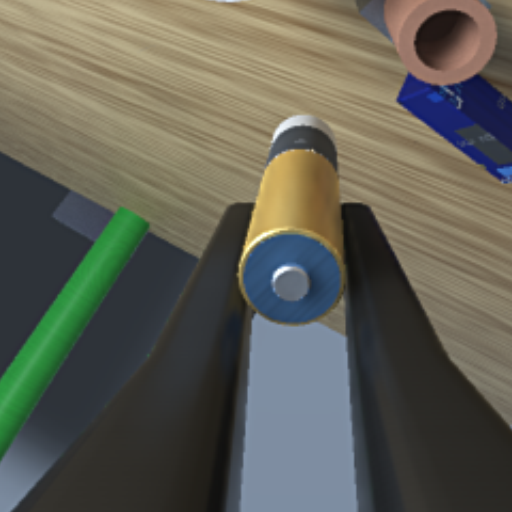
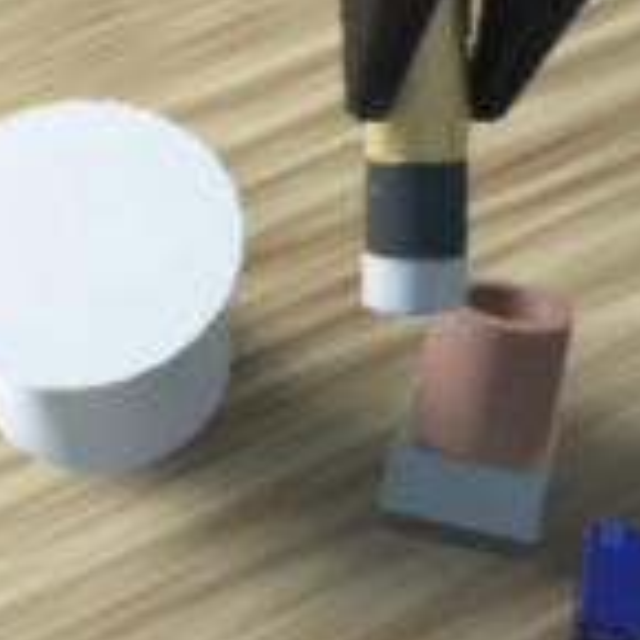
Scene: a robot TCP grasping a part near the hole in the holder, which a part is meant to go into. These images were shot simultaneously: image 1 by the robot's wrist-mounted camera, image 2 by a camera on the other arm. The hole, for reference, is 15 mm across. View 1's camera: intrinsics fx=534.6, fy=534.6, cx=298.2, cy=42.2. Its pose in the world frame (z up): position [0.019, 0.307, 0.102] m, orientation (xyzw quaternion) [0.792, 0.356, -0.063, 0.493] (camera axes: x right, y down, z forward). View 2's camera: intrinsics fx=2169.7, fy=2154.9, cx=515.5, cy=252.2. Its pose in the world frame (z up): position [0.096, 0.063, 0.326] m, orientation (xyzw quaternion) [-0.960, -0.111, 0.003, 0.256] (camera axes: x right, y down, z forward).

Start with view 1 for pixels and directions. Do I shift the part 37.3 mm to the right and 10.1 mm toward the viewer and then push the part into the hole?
No. Swing the part's back end 12.5 degrees away from the viewer, pivoting on its tip. Then make that move, and guide it straight in.
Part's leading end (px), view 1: (304, 144)
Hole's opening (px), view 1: (447, 41)
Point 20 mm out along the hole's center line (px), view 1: (474, 79)
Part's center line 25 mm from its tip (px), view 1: (299, 194)
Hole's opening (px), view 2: (505, 303)
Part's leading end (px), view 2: (415, 305)
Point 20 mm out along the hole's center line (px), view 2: (528, 184)
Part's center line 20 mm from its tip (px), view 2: (417, 164)
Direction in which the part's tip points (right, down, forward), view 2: [-0.02, 0.98, 0.18]
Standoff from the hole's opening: 10.3 mm
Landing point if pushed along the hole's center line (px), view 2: (402, 372)
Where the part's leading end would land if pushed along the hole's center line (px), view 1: (303, 121)
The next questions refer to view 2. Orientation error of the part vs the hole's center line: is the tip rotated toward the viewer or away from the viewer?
Toward
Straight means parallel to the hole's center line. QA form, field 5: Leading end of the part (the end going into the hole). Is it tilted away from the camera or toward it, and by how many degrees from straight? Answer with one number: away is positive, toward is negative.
-8.3°
